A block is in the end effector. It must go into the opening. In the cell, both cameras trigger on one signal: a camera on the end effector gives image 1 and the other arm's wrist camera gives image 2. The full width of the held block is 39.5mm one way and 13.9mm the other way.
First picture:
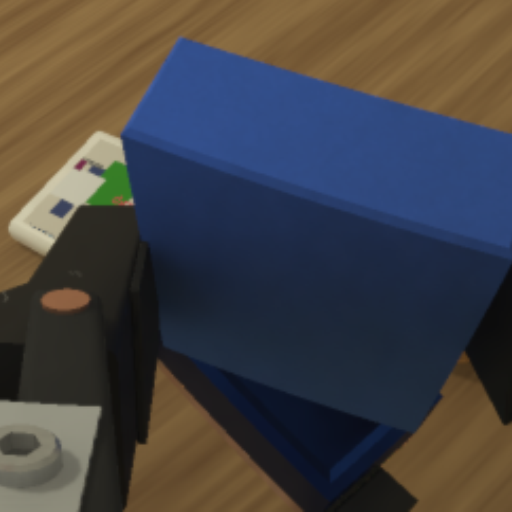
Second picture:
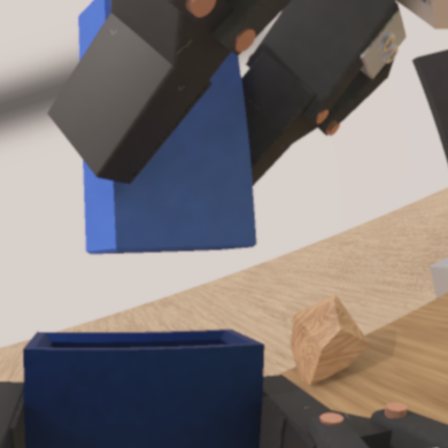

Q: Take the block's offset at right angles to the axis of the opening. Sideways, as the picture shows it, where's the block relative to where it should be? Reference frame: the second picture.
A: Too far right
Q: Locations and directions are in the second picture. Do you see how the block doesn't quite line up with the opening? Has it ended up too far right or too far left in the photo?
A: It's ended up too far right.
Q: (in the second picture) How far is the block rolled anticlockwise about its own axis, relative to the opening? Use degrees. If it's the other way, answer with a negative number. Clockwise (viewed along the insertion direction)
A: 26
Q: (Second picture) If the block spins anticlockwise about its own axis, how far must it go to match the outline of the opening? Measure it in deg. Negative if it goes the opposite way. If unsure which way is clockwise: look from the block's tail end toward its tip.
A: -26
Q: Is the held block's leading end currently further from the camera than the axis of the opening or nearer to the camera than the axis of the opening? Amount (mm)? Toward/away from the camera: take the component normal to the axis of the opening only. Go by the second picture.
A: 3.2 mm nearer
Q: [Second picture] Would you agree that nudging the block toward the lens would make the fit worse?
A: Yes
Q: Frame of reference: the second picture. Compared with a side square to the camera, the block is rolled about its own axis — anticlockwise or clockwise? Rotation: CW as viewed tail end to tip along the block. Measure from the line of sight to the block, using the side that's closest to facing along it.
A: Anticlockwise
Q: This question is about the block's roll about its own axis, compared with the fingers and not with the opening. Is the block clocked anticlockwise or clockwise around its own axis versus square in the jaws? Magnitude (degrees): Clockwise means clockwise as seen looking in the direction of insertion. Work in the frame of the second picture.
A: 24° clockwise
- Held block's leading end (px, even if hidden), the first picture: (303, 354)
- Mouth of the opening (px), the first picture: (282, 346)
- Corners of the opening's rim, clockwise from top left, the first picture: (161, 292), (238, 234), (408, 396), (330, 467)
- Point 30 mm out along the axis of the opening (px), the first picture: (292, 281)
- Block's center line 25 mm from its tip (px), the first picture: (313, 287)
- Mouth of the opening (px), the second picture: (140, 339)
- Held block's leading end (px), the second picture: (175, 251)
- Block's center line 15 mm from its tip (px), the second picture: (172, 187)
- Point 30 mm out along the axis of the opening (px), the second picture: (140, 214)
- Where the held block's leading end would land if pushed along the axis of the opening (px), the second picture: (175, 341)
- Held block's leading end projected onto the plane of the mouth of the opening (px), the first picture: (294, 392)
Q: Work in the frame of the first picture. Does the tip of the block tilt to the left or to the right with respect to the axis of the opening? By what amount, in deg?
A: 1° right
